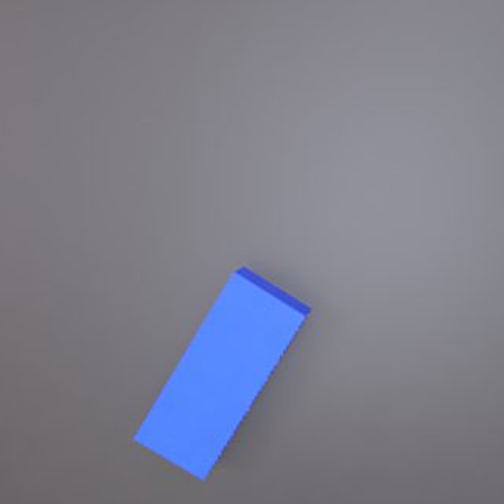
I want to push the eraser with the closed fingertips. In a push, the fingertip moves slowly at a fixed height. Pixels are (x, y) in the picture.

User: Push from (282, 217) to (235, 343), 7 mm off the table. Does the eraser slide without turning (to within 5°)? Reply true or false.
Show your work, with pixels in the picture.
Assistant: In the picture, it goes mostly down.
The center of mass is at (223, 373).
The push's line passes through the center of mass.
Pushing down, through the center of mass, slides it with almost no turn.
Answer: true
